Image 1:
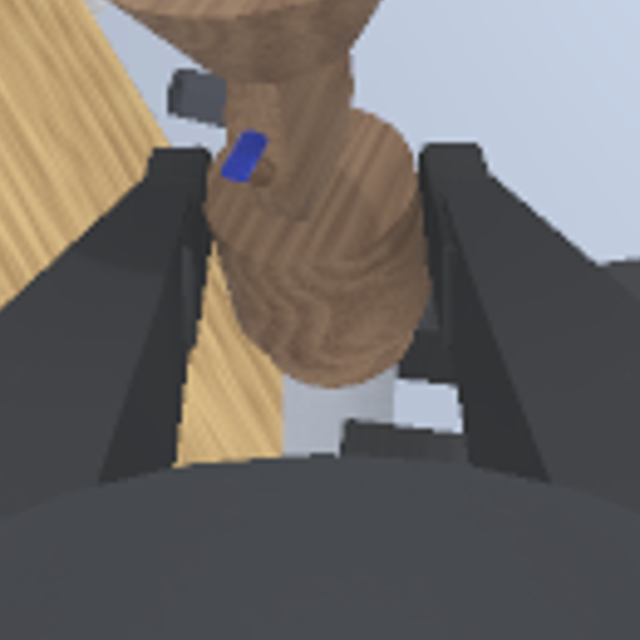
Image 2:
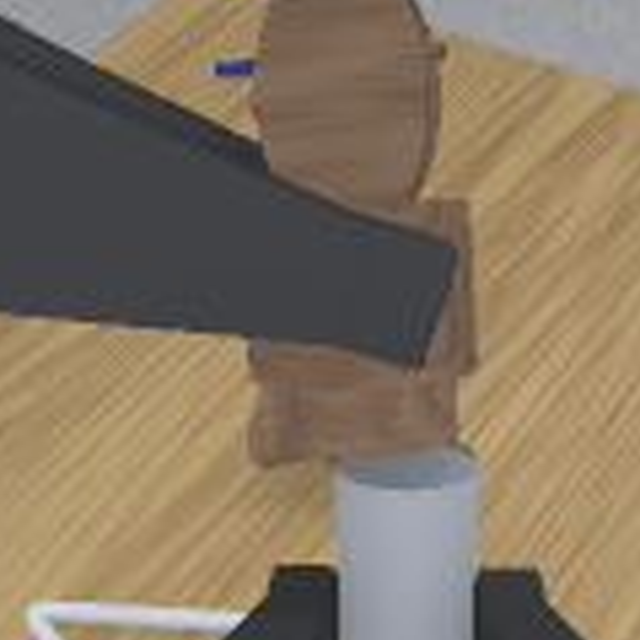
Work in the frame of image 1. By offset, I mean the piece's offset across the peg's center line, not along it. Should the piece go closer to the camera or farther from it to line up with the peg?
Farther

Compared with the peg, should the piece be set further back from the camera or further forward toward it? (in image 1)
Further back

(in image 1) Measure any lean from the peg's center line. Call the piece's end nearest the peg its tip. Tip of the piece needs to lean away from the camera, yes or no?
No

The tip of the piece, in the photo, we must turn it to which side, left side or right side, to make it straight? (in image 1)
left

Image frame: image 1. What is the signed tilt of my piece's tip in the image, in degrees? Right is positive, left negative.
9°

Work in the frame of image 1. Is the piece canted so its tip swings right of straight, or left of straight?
Right
